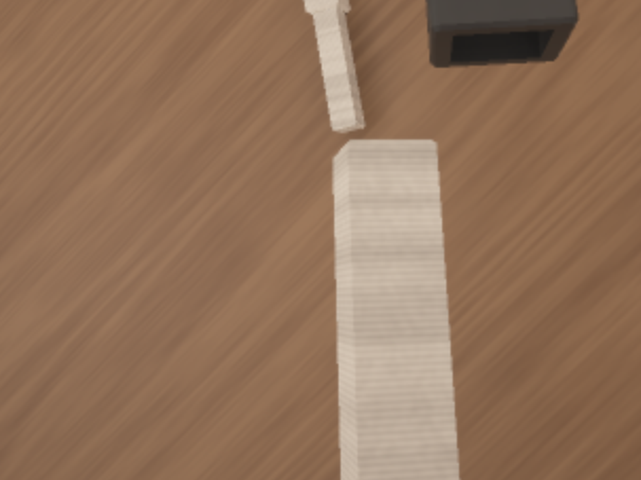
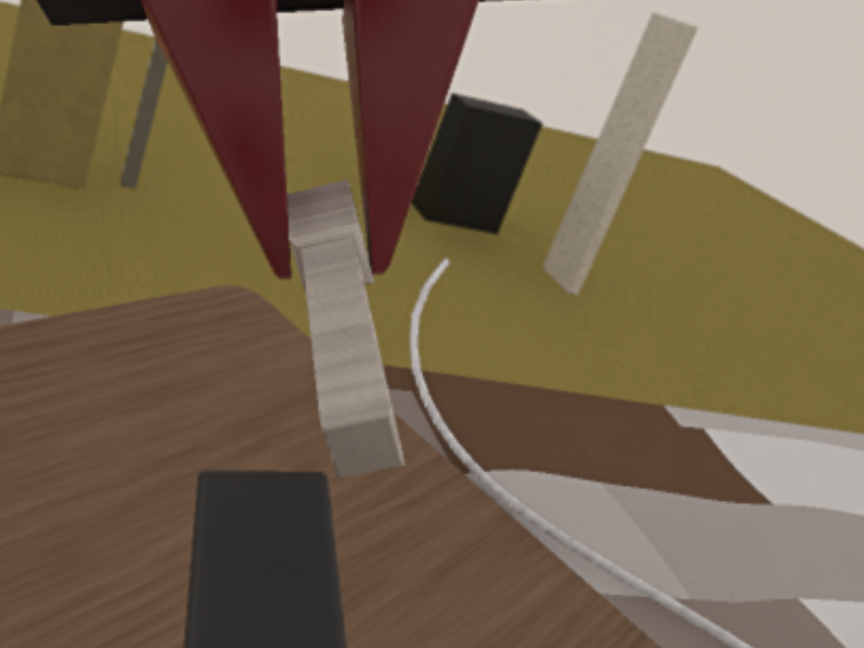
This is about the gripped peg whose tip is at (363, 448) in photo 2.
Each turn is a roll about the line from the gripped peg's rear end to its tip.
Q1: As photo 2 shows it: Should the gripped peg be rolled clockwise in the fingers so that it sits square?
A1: Yes
